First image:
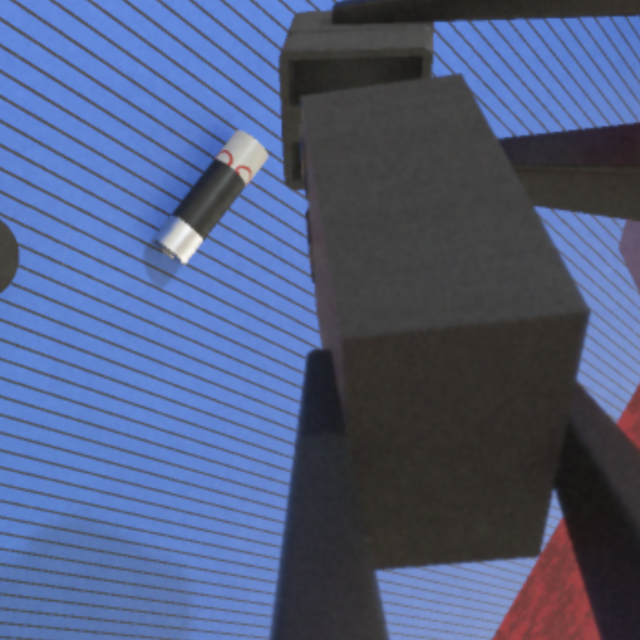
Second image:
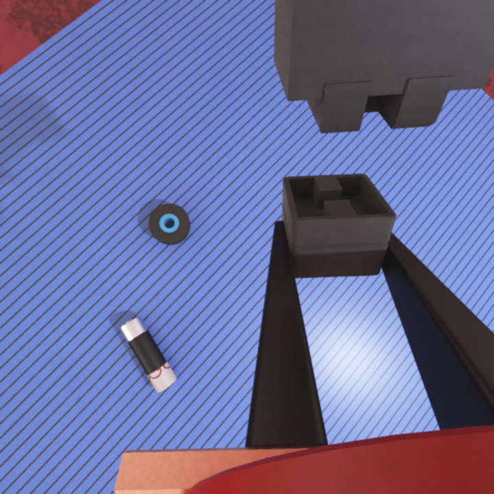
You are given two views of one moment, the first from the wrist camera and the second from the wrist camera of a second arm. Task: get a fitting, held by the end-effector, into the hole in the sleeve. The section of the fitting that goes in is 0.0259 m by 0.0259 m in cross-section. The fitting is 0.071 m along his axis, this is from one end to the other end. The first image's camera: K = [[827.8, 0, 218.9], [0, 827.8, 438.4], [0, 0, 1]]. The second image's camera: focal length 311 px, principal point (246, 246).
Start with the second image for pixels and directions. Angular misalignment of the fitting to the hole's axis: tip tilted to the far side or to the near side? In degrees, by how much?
10° to the far side
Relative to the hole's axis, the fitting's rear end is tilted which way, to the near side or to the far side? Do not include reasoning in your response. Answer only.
near side
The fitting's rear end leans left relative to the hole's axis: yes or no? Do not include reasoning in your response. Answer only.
no
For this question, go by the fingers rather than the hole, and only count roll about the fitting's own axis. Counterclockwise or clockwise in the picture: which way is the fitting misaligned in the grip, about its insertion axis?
counterclockwise
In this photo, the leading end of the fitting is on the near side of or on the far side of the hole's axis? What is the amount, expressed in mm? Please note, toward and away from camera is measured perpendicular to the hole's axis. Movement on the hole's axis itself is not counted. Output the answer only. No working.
5.1 mm to the near side
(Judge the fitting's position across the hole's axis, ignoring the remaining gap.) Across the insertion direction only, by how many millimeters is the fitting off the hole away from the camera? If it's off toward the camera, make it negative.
-5.1 mm
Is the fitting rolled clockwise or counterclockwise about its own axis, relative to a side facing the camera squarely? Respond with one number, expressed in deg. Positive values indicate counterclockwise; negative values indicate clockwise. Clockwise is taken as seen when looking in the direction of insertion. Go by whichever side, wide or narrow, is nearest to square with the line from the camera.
22
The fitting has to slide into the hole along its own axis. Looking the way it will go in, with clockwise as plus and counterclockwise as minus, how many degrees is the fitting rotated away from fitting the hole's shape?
-2°
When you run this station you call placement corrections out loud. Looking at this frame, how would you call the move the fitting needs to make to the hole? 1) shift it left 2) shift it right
1
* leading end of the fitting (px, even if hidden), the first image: (374, 181)
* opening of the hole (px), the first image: (353, 123)
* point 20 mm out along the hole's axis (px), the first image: (345, 169)
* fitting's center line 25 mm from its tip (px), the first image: (395, 256)
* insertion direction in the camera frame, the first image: [0.18, -0.70, 0.69]
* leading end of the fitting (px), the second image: (359, 106)
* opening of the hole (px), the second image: (333, 194)
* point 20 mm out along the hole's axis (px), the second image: (342, 130)
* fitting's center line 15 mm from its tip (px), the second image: (374, 36)
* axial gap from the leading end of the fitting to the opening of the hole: 27.5 mm
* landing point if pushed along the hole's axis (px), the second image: (343, 202)
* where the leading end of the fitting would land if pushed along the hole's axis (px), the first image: (382, 115)
